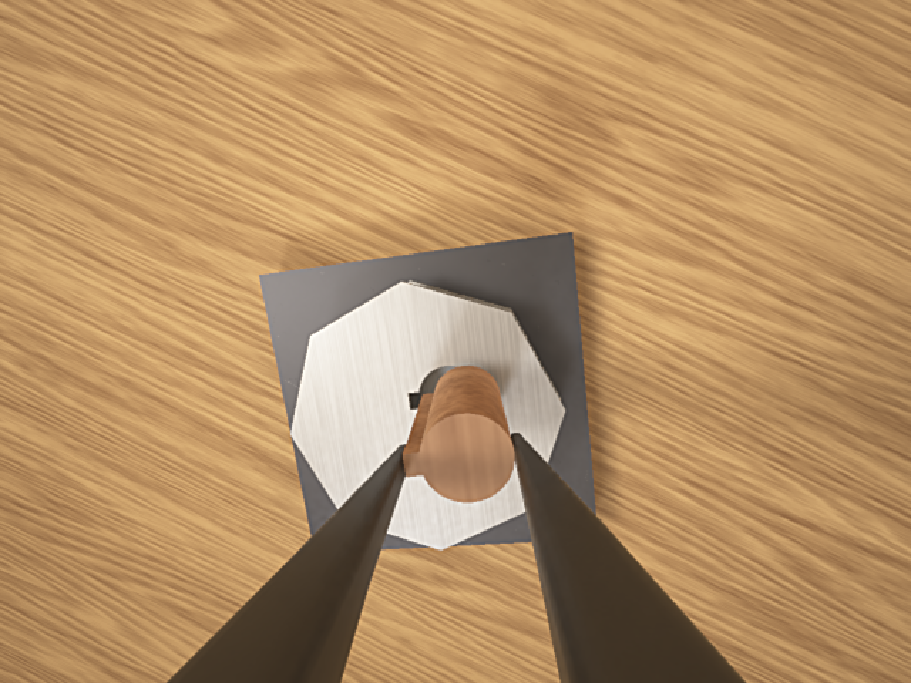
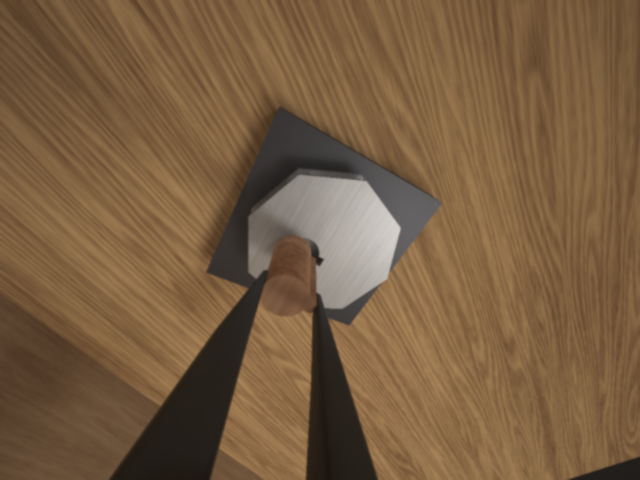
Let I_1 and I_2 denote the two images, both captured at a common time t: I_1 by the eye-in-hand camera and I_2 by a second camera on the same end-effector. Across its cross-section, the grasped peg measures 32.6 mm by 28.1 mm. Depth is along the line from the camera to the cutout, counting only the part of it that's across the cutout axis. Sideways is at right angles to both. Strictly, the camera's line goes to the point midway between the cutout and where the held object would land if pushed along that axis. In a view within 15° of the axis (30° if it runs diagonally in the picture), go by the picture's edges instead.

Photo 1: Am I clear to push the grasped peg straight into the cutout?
Not yet. Tilt the grasped peg's tail end 5° to the left, pivoting on its tip. Move the grasped peg 6.5 mm to the left and 3.7 mm away from the viewer. Then push it straight in.
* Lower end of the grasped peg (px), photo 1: (467, 397)
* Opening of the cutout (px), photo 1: (450, 397)
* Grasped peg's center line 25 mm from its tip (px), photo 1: (467, 417)
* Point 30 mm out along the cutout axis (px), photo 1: (440, 420)
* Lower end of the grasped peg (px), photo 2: (292, 252)
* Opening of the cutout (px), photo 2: (301, 253)
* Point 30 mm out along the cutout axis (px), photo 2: (302, 275)
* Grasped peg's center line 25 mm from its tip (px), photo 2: (289, 267)
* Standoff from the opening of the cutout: 2.8 mm
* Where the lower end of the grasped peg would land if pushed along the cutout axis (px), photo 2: (292, 250)
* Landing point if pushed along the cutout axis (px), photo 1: (467, 395)
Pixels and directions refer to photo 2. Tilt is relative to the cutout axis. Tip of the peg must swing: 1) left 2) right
1
